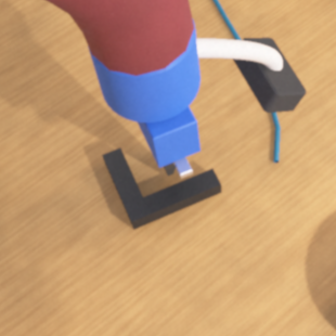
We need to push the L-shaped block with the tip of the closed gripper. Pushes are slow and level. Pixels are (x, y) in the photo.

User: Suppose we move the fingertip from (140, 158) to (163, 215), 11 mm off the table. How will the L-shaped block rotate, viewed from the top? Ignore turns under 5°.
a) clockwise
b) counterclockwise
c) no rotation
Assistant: c
